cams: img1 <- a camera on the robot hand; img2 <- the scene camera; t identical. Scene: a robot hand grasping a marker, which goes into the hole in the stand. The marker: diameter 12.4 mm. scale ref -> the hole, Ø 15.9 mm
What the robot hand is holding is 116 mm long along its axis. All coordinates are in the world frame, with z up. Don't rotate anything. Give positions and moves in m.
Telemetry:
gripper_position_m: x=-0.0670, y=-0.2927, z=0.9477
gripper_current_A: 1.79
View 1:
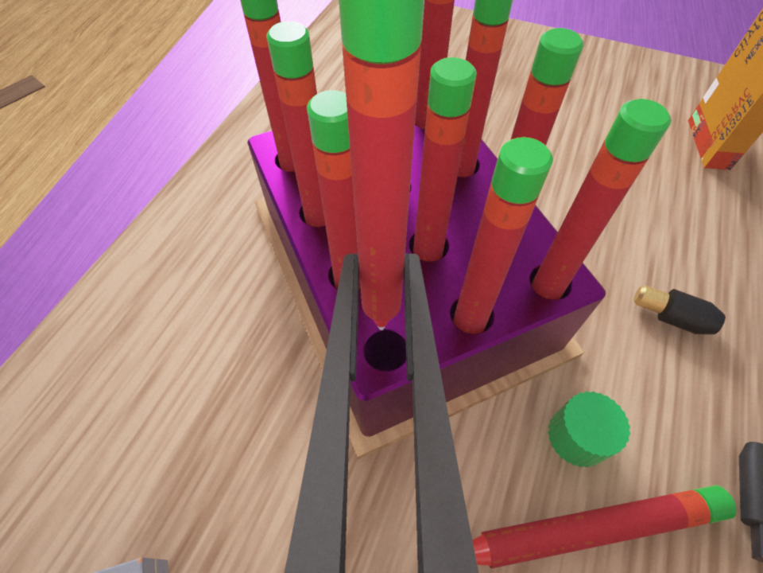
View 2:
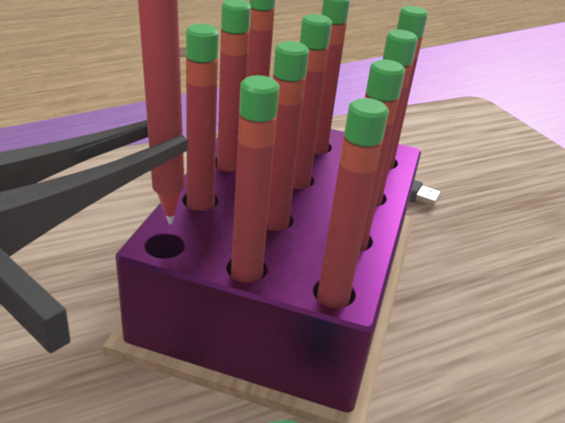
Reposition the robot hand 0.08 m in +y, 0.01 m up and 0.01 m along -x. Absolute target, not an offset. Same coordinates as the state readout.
x=-0.0770, y=-0.2127, z=0.9577
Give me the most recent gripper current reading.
1.79 A
